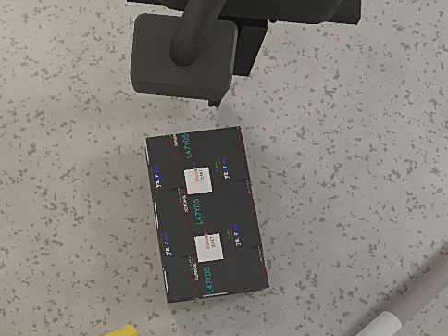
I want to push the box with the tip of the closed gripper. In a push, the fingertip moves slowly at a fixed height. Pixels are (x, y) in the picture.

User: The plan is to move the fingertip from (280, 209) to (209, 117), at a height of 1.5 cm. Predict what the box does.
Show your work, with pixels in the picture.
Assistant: In the picture, it goes mostly up.
The center of mass is at (203, 214).
The push's line passes right of the center of mass.
Pushing up, right of the center of mass, turns it counterclockwise.
Answer: It slides, and turns counterclockwise by about 15° (seen from above).
